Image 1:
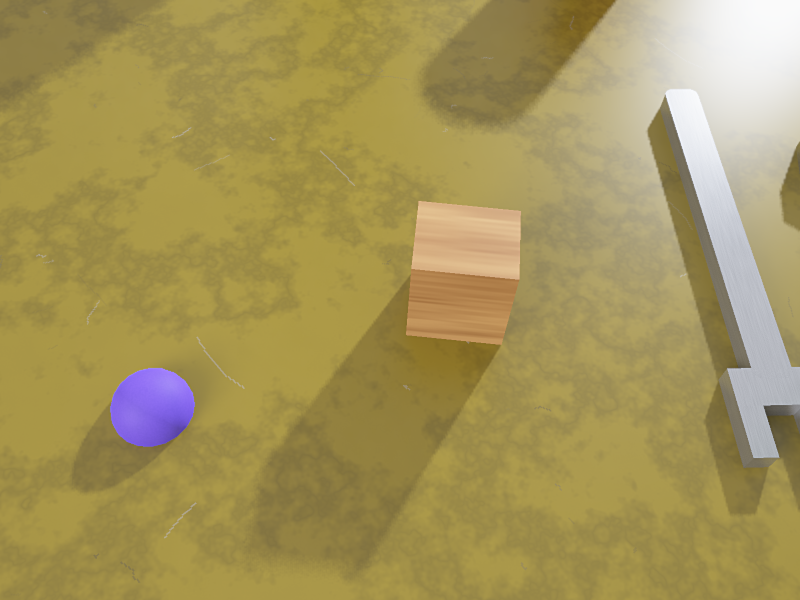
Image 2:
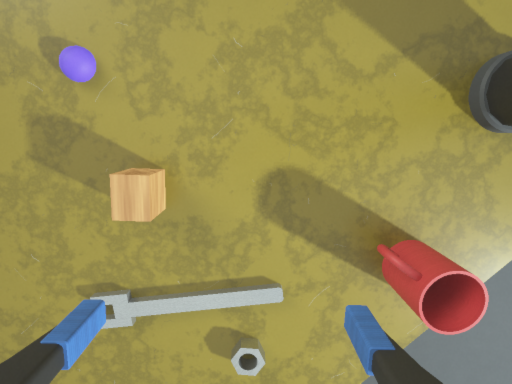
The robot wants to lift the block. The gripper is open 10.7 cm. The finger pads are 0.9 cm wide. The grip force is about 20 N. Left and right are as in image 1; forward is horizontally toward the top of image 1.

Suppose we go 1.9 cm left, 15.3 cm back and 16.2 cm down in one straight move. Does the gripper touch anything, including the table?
No
